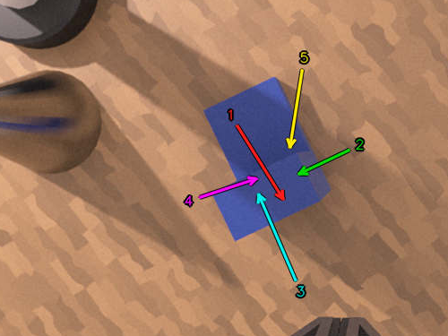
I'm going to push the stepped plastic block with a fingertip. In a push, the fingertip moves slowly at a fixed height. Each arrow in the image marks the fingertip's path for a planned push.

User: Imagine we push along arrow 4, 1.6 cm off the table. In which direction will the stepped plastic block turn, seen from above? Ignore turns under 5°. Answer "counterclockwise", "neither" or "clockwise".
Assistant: neither
